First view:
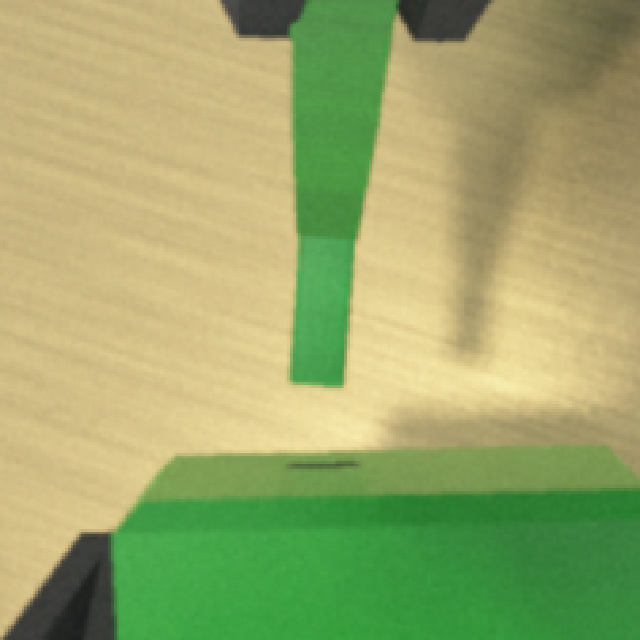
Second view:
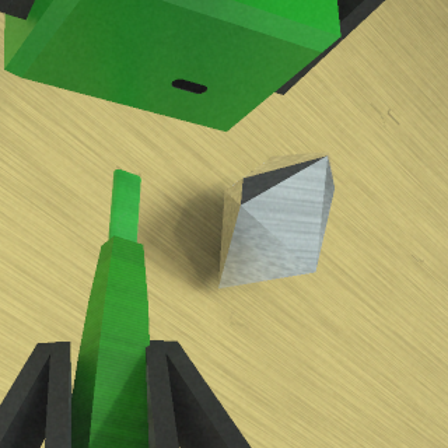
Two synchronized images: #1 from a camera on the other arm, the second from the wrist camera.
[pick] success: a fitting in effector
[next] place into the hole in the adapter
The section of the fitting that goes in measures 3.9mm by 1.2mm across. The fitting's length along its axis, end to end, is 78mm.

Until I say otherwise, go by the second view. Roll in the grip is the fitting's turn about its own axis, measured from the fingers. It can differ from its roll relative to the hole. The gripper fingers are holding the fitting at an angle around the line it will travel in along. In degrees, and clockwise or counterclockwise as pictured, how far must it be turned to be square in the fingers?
27.8 degrees, counterclockwise

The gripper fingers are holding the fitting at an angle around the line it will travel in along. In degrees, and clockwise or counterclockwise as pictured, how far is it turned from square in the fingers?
27.8 degrees, clockwise

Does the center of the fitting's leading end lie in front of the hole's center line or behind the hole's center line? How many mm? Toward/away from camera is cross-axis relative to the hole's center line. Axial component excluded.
behind, 14.4 mm

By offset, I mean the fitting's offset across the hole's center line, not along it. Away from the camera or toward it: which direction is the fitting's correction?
Toward the camera.

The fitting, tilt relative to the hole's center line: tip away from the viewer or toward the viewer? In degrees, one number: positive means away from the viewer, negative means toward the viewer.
3.4

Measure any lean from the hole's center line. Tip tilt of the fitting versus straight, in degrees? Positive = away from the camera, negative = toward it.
+3.4°

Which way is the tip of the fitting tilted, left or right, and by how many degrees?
Right, 5.0 degrees

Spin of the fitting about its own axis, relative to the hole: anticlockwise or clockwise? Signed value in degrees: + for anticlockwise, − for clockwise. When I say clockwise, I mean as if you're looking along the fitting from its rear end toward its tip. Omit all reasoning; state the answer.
-1.1

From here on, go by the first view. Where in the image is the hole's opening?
(323, 465)

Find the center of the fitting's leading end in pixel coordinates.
(316, 385)

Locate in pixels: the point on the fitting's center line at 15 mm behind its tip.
(333, 160)

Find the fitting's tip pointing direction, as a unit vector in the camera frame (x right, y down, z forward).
[-0.09, 0.98, 0.18]

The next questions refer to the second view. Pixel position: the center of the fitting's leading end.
(127, 174)

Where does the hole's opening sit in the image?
(189, 86)

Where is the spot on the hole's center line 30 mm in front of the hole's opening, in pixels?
(201, 336)

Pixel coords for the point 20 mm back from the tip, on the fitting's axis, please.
(116, 319)

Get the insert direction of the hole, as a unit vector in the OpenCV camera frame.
[-0.02, -0.95, 0.30]

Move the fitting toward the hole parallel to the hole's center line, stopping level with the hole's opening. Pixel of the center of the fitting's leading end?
(127, 151)

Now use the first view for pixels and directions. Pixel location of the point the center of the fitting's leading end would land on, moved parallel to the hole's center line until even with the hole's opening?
(317, 432)
